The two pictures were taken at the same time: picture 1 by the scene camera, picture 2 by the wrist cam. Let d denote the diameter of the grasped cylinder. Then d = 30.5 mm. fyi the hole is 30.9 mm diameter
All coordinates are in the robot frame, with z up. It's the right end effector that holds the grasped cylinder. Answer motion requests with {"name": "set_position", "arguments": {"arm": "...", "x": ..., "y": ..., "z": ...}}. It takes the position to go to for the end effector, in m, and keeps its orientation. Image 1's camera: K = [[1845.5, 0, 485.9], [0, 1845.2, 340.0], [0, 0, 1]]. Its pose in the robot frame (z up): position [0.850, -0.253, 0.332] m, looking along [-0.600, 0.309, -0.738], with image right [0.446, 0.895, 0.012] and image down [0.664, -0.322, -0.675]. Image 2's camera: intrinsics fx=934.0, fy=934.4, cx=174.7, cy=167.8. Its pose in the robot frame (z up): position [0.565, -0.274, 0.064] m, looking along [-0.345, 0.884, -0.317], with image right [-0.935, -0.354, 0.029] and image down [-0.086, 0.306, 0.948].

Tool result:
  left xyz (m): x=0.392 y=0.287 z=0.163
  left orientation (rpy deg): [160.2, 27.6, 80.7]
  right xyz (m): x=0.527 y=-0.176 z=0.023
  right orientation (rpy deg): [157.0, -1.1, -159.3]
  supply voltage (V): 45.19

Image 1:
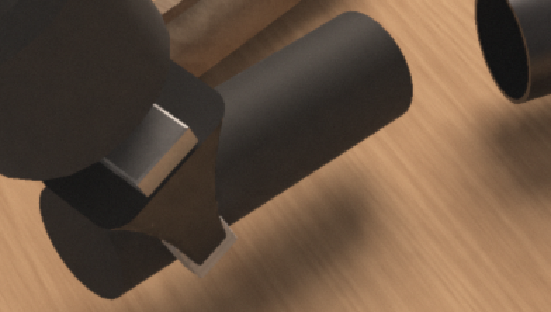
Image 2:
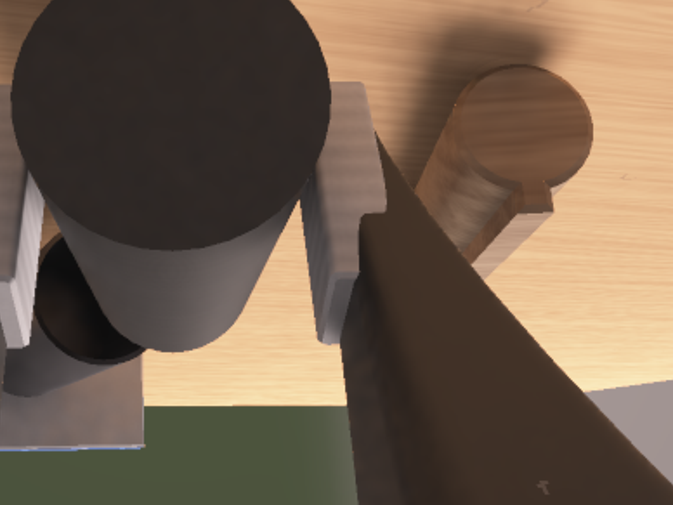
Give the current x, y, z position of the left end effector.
x=0.392 y=0.287 z=0.163
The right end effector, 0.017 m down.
{"name": "set_position", "arguments": {"arm": "right", "x": 0.527, "y": -0.176, "z": 0.006}}
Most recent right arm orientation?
[157.0, -1.1, -159.3]
